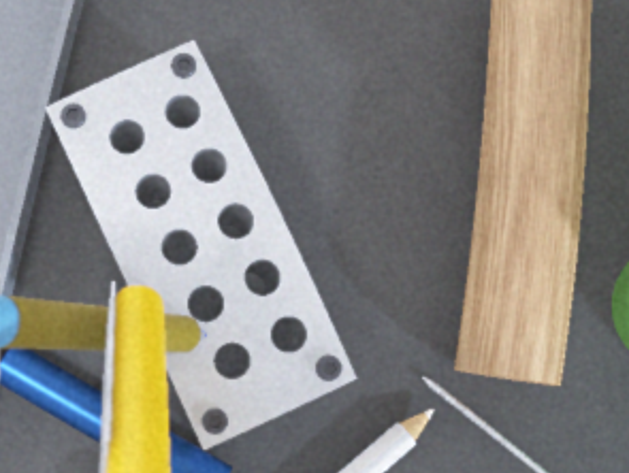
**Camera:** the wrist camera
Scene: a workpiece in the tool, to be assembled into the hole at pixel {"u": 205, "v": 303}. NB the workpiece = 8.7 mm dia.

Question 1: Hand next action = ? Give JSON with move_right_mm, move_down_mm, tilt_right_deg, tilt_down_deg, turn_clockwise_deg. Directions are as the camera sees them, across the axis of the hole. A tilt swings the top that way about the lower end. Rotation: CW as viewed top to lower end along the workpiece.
{"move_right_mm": 0.2, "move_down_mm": -7.9, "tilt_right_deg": 26, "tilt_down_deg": 1, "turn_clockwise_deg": 0}
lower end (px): (205,335)
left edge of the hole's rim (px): (187,303)
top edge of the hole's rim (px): (205,285)
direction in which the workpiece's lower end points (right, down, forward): [0.51, 0.04, 0.86]
